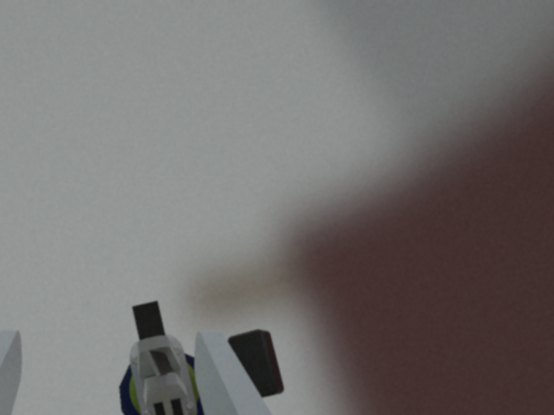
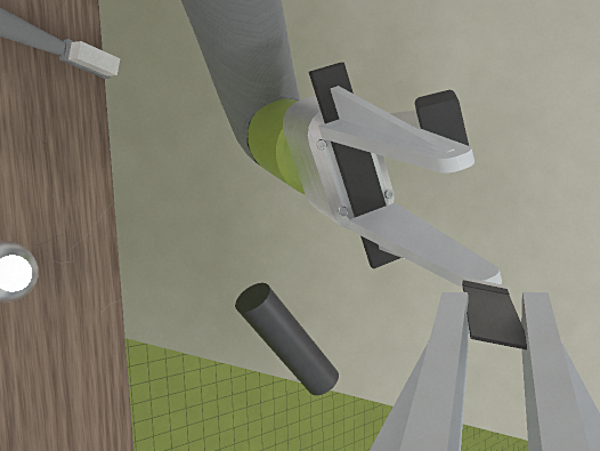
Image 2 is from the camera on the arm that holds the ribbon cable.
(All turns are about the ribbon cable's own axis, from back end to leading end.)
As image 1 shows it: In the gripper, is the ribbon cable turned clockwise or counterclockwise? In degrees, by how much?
counterclockwise, 12°

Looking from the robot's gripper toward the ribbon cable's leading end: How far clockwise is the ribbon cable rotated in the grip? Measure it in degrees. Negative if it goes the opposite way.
12

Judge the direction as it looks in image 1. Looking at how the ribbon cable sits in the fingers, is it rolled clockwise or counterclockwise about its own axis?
counterclockwise

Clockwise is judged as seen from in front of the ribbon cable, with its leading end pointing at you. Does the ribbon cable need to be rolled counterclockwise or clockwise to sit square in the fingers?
clockwise
